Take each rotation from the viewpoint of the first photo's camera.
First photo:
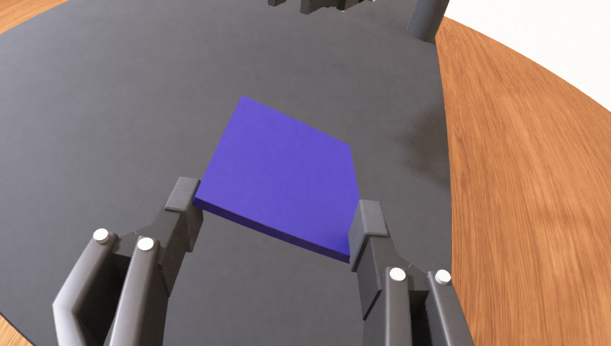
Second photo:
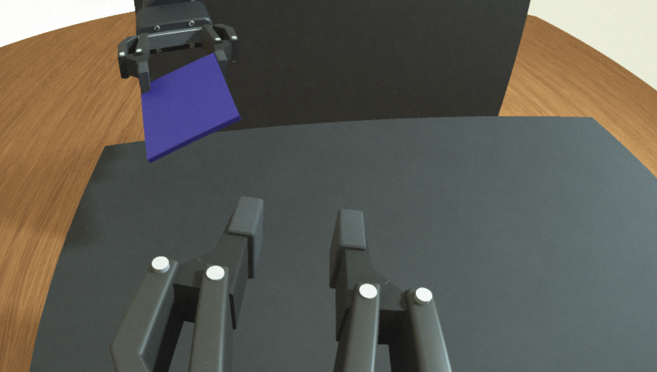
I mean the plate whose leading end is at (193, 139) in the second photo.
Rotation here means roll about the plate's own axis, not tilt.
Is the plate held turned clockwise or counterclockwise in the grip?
clockwise
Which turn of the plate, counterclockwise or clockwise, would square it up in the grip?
counterclockwise
